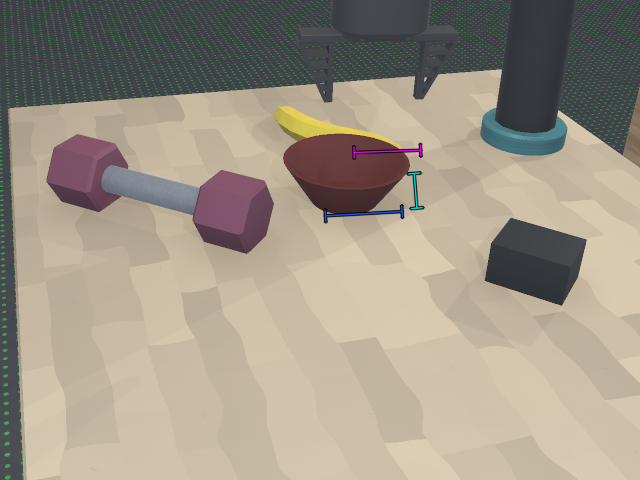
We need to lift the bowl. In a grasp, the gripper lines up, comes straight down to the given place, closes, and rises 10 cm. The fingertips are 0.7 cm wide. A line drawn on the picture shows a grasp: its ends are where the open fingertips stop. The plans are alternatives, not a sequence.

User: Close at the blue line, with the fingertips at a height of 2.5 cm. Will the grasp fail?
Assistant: Yes.

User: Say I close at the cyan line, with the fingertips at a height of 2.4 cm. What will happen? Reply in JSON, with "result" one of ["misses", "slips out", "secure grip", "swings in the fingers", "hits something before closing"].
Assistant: {"result": "misses"}
